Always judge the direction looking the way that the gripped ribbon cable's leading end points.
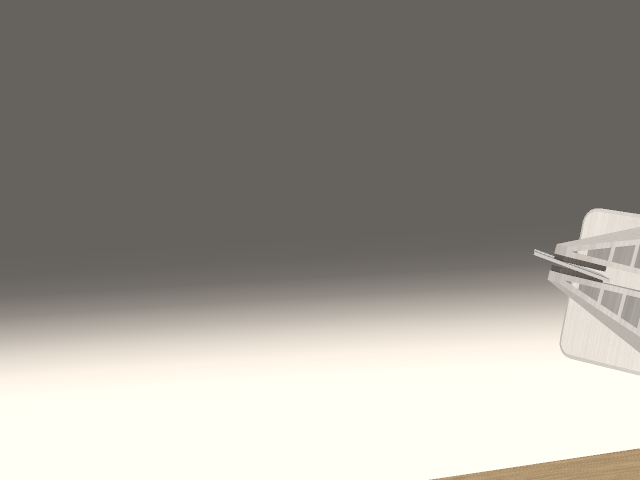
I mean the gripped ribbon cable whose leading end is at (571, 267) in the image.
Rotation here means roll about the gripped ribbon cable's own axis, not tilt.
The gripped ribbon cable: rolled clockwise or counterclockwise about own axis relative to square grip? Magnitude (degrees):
counterclockwise, 6°
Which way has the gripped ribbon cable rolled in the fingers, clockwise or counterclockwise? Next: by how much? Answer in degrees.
counterclockwise, 6°
